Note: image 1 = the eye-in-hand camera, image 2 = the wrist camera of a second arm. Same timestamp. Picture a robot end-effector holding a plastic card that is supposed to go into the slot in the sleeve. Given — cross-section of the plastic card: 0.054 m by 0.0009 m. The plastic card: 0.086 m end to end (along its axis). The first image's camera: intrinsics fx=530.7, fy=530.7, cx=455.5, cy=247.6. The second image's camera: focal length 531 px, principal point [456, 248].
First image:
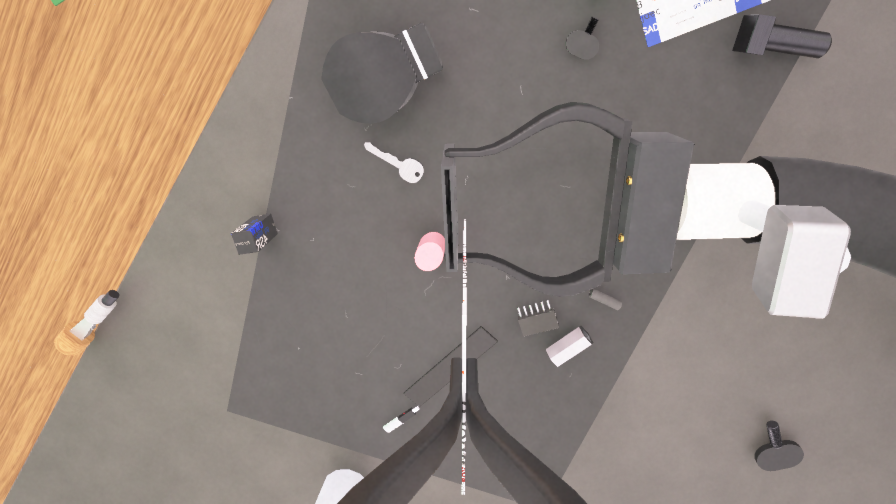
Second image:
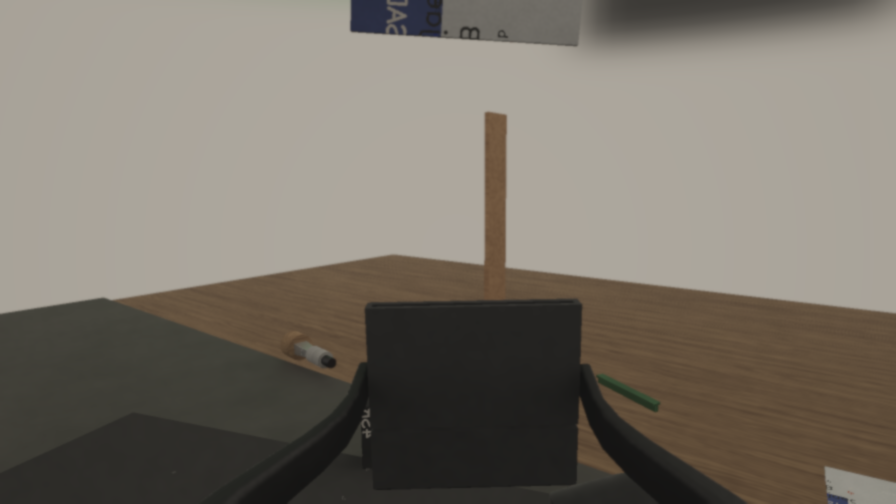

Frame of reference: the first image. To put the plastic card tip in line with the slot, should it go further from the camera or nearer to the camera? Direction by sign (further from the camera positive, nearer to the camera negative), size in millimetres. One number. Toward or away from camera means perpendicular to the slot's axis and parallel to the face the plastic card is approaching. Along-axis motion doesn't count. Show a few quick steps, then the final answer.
The first image: tip at [464, 282], slot at [449, 221]
The second image: tip at [463, 39], slot at [473, 303]
Let g be the gap along the axis, d the offset away from the first image's camera, and s the offset to the right in the first image
s ≈ 8.3 mm
In the first image it looks 24.5 mm out along the axis: 0.35 g + 0.94 d - 0.04 s = 24.5
In the second image it looks 62.3 mm out along the axis: 0.96 g + 0.01 d - 0.29 s = 62.3
Solving: g = 67.4 mm, d = 1.3 mm
=> -1.3

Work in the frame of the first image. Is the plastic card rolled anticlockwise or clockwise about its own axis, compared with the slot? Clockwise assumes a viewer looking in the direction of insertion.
Clockwise

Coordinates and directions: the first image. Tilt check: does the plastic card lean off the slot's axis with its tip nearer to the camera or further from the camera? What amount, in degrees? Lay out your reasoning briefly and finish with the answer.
If it were straight, the plastic card would be seen about 27° from end-on
It's seen about 22° from end-on
Its back end leans 27 - 22 = 5° nearer to the camera, so its tip points further from the camera
=> 5° further

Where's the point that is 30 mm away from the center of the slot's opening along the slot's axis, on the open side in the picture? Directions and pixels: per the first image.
[447, 243]

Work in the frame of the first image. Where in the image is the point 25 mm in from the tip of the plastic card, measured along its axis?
[464, 308]

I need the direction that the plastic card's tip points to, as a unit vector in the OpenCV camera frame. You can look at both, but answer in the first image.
[0.02, -0.32, 0.95]

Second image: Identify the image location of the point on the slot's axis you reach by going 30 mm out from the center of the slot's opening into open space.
[472, 194]

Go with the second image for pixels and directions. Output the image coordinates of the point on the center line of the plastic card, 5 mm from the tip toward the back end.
[465, 16]

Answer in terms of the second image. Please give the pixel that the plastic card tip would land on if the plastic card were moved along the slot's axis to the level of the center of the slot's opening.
[466, 312]

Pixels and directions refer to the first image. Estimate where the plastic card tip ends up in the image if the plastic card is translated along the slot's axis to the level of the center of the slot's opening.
[465, 224]

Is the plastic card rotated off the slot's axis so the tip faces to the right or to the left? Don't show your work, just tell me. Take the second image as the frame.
Left
